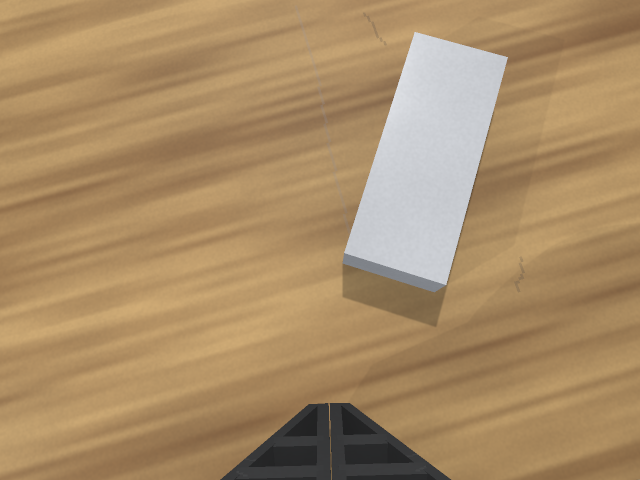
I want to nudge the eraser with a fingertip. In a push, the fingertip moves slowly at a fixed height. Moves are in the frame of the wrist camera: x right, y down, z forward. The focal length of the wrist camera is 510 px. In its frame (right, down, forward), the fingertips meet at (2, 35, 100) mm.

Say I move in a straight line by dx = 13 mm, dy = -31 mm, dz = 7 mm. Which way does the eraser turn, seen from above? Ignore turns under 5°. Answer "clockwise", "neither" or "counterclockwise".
neither
